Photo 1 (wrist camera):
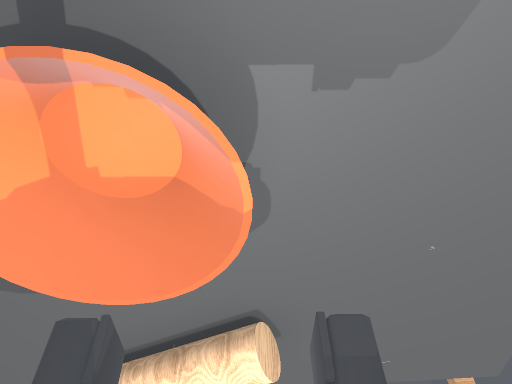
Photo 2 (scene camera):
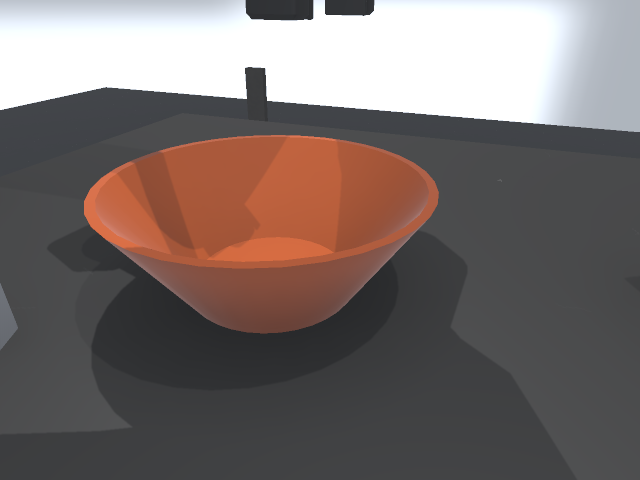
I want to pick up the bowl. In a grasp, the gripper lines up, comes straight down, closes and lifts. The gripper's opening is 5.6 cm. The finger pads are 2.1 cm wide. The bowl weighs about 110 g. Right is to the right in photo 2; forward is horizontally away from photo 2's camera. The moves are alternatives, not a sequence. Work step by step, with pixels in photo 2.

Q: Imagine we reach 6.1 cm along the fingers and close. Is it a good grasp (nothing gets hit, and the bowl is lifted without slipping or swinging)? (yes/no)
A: Open fingertips: (292, 171) and (340, 140)
Their height above the table: 4.1 cm
Way in: clear.
The fingers overlap it by 0.5 cm from their tips.
Width at the pads: 0.8 cm
Once gripped, the pads press on it about 20° from head-on.
Weight: about 110 g
Center of mass: (270, 239), 6.2 cm horizontally from the middle of where it's gripped
That's more twist than the pads can resist.
Answer: no

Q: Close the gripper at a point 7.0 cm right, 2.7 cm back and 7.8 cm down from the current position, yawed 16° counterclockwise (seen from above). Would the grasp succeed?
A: Open fingertips: (479, 238) and (461, 187)
Their height above the table: 2.4 cm
Way in: clear.
Between the pads: nothing. They close 1.0 cm to the side of it.
Answer: No.
